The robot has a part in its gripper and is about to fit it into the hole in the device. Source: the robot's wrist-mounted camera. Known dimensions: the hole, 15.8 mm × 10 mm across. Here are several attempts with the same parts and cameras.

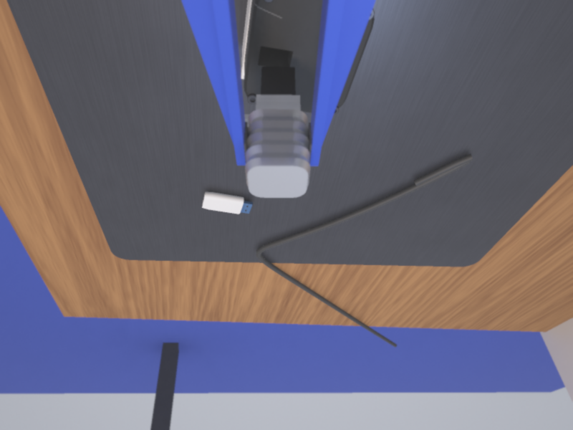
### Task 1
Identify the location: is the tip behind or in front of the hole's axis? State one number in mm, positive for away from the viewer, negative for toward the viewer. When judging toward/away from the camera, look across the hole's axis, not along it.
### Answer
2.8
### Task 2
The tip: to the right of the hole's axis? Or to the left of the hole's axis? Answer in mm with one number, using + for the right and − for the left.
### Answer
0.9
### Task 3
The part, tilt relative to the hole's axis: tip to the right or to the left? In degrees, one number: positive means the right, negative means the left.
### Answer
3
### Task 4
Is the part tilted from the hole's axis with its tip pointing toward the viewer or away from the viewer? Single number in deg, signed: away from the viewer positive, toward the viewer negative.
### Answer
-5
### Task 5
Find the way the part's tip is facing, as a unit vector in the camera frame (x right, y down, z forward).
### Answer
[-0.01, -0.84, 0.54]

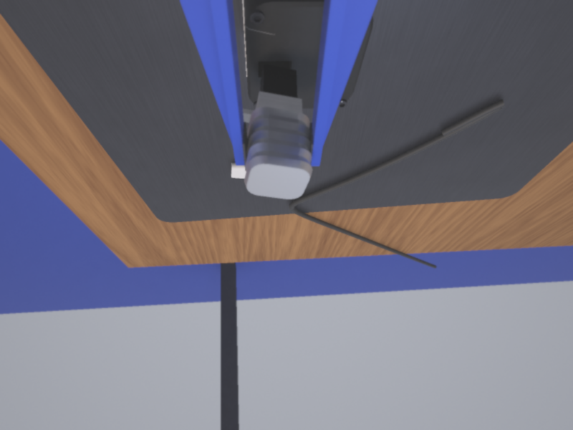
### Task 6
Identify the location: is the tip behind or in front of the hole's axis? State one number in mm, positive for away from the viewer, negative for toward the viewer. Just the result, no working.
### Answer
1.1
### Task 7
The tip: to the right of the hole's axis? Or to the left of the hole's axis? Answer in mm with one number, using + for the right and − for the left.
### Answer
1.4
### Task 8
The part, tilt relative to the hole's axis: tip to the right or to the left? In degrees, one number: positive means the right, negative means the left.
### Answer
3
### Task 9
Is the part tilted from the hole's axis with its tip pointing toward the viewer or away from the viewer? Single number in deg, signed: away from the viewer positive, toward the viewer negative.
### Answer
7
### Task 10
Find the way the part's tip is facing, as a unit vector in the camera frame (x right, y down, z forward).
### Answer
[-0.01, -0.84, 0.54]

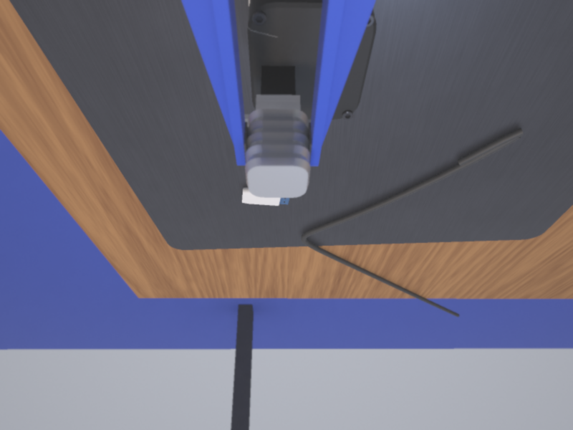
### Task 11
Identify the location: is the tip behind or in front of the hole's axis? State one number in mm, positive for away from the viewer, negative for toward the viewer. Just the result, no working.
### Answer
0.0
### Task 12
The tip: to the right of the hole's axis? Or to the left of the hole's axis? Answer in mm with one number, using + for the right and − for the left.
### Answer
0.0
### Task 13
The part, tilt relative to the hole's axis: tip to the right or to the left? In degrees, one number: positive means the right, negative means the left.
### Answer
0
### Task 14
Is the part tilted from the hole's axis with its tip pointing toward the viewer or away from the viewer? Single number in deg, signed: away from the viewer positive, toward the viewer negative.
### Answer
0
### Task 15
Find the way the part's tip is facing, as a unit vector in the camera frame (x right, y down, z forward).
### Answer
[-0.01, -0.84, 0.54]

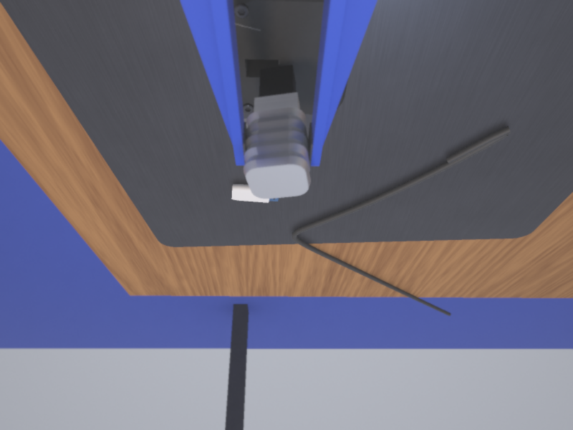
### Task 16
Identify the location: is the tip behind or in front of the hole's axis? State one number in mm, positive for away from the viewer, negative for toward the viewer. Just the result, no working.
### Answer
1.1
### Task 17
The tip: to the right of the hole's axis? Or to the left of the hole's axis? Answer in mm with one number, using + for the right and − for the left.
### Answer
7.7
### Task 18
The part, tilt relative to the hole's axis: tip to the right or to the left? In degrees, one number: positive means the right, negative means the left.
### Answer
0
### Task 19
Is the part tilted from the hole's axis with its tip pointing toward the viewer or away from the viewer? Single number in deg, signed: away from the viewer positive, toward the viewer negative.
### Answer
0
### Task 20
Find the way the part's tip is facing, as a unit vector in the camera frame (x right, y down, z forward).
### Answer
[-0.01, -0.84, 0.54]

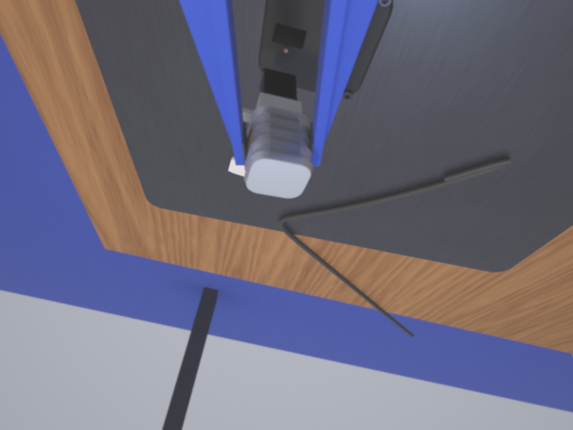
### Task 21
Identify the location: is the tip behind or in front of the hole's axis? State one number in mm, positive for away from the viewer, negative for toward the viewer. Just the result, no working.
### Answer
12.3
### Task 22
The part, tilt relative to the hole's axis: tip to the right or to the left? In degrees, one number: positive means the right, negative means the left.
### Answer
-9
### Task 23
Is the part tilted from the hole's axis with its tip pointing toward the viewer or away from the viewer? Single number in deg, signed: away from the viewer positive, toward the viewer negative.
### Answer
5
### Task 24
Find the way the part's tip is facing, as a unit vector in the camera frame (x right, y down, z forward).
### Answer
[-0.02, -0.81, 0.59]

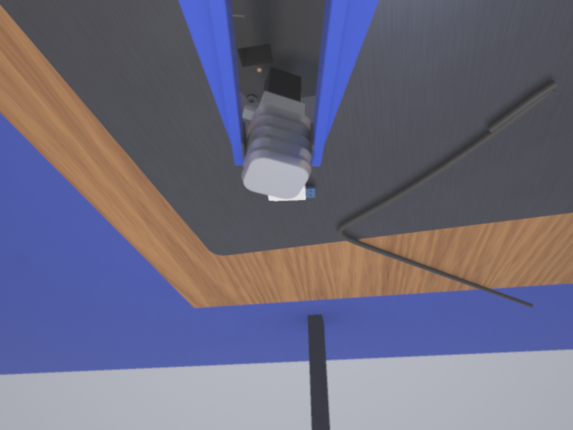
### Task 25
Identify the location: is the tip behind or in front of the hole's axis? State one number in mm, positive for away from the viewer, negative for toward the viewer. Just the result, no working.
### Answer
6.7
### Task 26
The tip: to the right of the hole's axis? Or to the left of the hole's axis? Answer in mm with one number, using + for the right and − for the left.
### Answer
13.5
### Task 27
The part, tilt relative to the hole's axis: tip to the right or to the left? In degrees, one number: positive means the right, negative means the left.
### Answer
3
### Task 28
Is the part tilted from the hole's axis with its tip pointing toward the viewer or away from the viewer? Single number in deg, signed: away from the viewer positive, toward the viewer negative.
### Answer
2
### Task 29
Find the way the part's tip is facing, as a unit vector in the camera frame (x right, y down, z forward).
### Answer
[0.04, -0.81, 0.59]

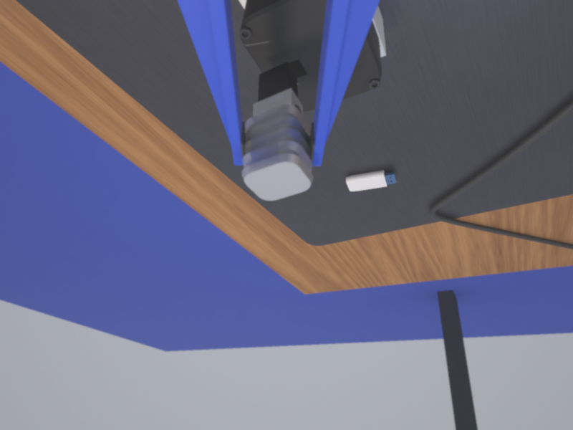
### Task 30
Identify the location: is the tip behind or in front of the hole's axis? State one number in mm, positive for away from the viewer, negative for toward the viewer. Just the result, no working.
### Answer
-7.2
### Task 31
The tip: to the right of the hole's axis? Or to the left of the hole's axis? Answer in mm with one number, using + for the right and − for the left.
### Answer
-5.2
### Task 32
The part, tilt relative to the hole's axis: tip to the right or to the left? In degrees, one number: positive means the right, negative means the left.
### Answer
-4
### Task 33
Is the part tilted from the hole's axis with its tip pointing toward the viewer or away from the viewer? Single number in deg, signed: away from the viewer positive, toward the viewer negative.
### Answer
2
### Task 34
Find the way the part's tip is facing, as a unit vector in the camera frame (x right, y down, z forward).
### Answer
[-0.01, -0.84, 0.54]

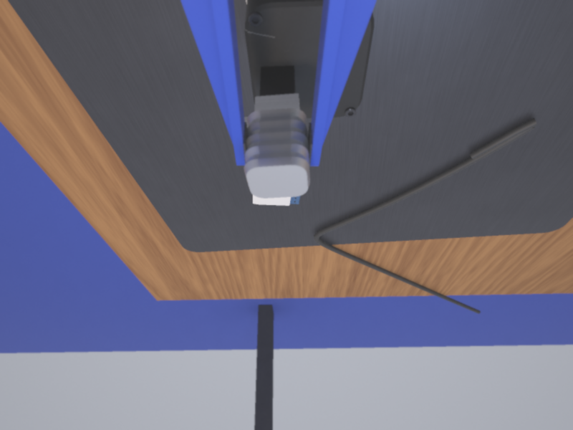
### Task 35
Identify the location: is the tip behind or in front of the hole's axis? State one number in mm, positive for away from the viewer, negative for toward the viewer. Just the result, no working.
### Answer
-0.1
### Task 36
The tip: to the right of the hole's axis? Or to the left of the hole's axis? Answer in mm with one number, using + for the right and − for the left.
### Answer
0.1
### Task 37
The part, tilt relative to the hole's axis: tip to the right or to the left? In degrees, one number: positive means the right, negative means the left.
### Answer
0
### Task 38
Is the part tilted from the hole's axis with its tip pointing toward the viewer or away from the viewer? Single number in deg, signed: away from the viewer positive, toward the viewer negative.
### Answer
0
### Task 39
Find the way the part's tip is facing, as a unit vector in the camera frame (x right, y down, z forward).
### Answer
[-0.01, -0.84, 0.54]
